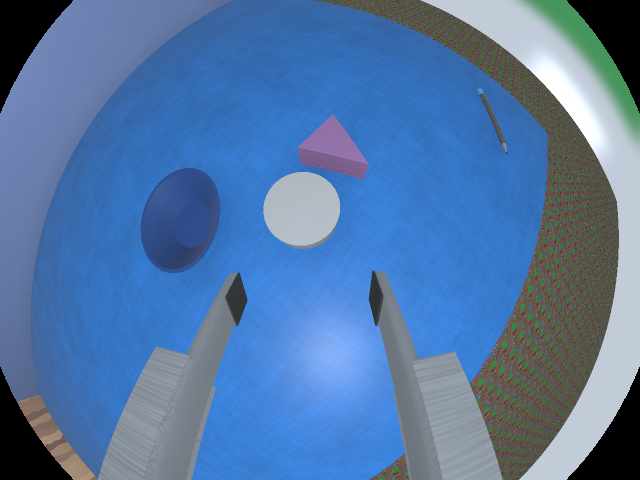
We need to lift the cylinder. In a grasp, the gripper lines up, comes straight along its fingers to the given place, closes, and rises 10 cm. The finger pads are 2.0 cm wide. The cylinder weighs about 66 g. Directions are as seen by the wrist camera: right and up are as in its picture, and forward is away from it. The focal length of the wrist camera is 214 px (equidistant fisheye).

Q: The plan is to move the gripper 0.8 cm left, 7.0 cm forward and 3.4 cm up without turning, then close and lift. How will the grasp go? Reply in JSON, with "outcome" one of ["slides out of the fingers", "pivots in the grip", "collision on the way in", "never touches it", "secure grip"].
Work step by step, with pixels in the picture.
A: Open fingertips: [262, 229] and [342, 227]
Their height above the table: 1.3 cm
Way in: clear.
The fingers overlap it by 1.7 cm from their tips.
Width at the pads: 6.0 cm
Once gripped, the pads press on it about 15° from head-on.
Weight: about 66 g
Center of mass: [302, 210]
The pads can hold that.
Answer: {"outcome": "secure grip"}
